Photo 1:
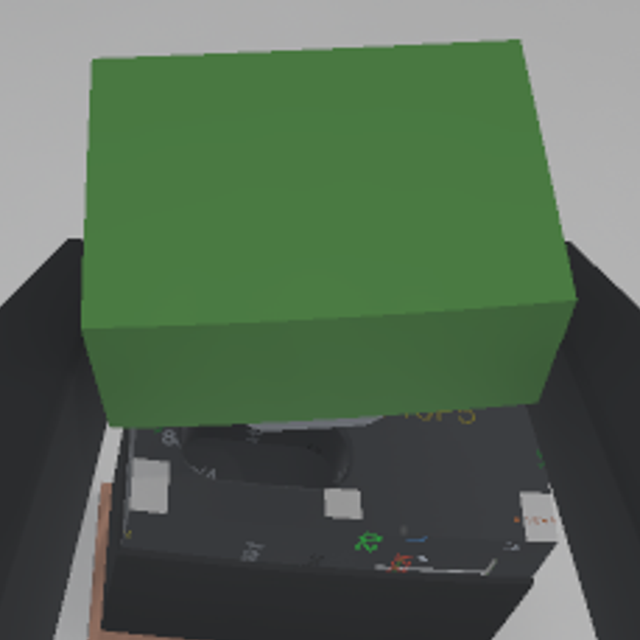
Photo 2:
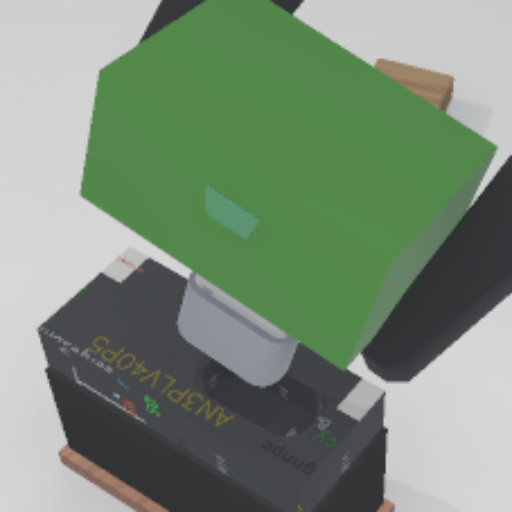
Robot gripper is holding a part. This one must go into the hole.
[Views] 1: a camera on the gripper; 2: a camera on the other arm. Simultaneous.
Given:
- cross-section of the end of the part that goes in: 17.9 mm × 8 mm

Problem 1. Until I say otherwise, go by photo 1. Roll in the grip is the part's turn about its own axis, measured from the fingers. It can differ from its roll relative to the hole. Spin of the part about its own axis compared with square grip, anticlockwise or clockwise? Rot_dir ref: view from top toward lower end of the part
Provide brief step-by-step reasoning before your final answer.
Across its lower end, its midline runs from [239, 402] to [384, 394]
Square in the fingers, that would run from [239, 398] to [385, 398]
So it's rolled about 4° anticlockwise
Answer: Anticlockwise
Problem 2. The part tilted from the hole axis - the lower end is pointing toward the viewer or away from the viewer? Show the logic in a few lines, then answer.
If it were straight, the part would be seen about 37° from end-on
It's seen about 25° from end-on
Its top leans 37 - 25 = 12° toward the viewer, so its lower end points away from the viewer
Answer: Away
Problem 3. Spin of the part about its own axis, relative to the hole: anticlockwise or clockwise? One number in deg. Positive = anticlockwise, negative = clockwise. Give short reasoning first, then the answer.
Across its lower end, its midline runs from [239, 402] to [384, 394]
Matched to the hole, that would run from [239, 398] to [385, 398]
So it's rolled about 4° anticlockwise
Answer: 4
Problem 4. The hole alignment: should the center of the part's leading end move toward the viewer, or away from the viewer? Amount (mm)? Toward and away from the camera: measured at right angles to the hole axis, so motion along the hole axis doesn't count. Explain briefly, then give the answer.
Photo 1: lower end at [312, 399], hole at [266, 445]
Photo 2: lower end at [232, 347], hole at [260, 389]
Let g be the gap along the axis, d the offset away from photo 1's camera, and s the offset to the right in photo 1
s ≈ 3.3 mm
In photo 1 it looks 6.9 mm out along the axis: 0.57 g + 0.82 d - 0.01 s = 6.9
In photo 2 it looks 6.7 mm out along the axis: 0.6 g - 0.42 d + 0.68 s = 6.7
Solving: g = 9.0 mm, d = 2.2 mm
Answer: Toward, 2.2 mm
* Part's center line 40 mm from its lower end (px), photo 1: [317, 215]
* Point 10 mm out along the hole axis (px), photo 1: [282, 399]
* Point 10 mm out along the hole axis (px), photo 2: [256, 349]
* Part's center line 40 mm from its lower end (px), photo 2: [296, 150]
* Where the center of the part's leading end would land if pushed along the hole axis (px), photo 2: [236, 383]
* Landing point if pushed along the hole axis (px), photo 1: [296, 440]
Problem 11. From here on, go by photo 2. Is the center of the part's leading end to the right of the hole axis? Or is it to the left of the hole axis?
Left
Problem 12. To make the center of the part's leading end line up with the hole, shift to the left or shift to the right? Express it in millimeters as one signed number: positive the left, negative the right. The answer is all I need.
-3.6
